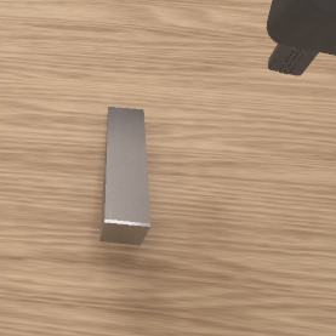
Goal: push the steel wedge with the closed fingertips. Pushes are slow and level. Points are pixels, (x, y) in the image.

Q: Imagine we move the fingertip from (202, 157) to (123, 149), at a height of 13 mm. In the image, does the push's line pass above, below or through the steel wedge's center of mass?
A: Above it

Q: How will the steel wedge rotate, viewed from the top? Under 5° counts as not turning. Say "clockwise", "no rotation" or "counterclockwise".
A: counterclockwise
